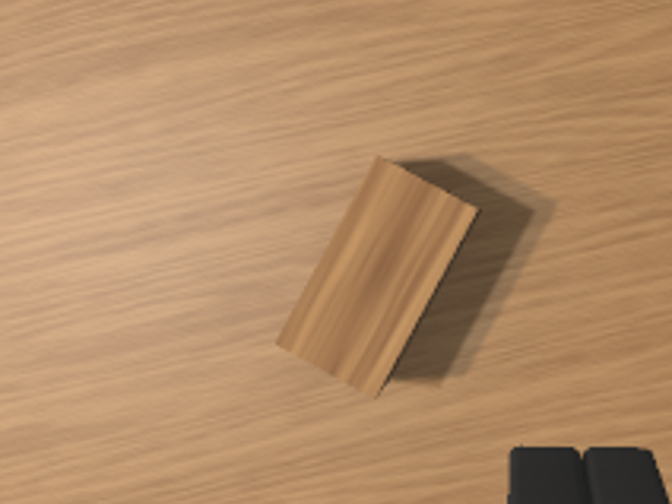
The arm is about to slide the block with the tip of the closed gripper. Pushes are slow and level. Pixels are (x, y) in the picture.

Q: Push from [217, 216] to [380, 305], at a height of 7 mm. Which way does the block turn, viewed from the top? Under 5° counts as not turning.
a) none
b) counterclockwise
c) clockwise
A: b
